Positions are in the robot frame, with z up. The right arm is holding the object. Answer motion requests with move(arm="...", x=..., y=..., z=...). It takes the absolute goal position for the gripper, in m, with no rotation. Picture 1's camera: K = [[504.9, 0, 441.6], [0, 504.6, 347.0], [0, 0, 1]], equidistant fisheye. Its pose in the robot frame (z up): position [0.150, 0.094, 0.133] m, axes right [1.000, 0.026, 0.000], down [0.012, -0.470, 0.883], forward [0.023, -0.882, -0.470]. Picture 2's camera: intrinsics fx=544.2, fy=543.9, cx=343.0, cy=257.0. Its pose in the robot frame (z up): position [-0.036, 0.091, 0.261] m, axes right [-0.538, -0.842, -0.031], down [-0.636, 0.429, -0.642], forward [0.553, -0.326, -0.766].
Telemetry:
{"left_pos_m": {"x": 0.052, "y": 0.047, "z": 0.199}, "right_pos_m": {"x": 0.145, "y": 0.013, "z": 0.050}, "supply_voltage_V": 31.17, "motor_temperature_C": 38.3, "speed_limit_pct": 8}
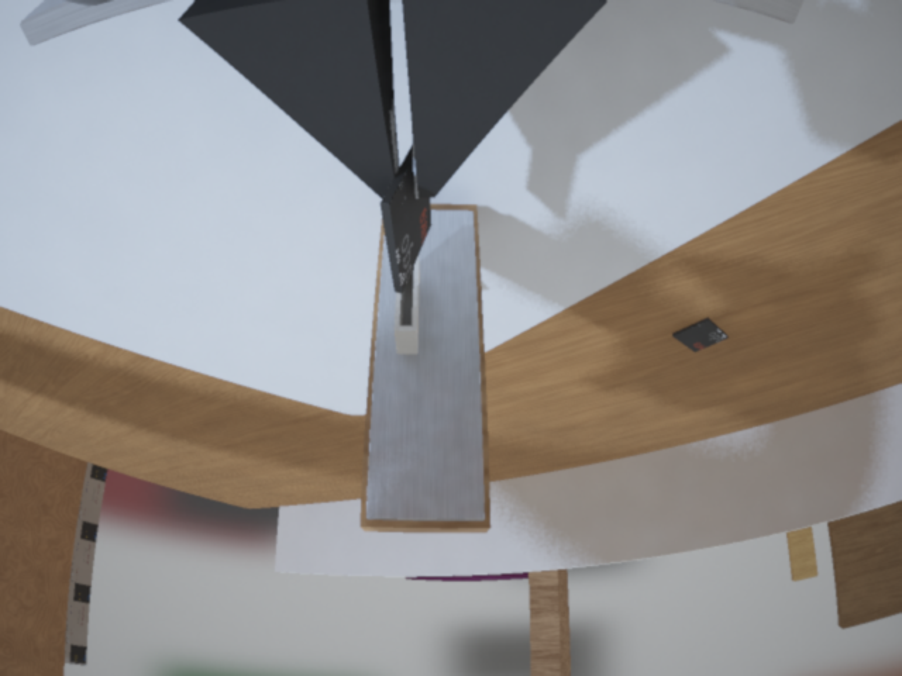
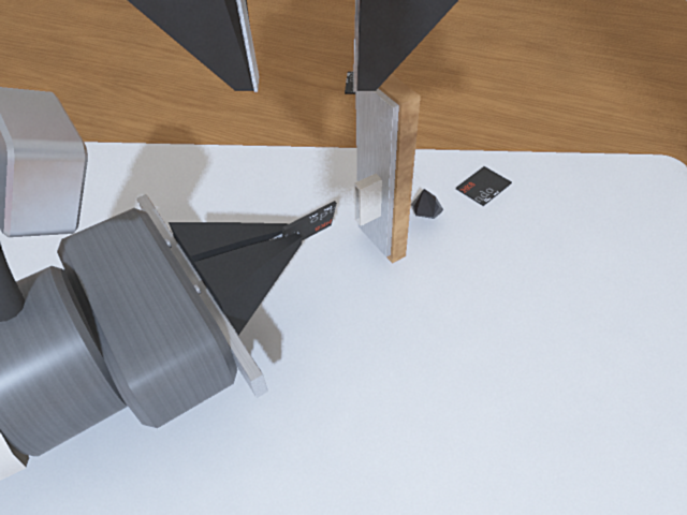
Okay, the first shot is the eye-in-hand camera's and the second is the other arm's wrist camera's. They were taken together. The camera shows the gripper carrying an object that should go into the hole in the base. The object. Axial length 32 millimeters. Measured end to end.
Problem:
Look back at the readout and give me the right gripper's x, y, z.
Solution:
{"x": 0.145, "y": 0.013, "z": 0.050}
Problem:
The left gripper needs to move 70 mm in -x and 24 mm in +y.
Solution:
move(arm="left", x=-0.018, y=0.071, z=0.199)
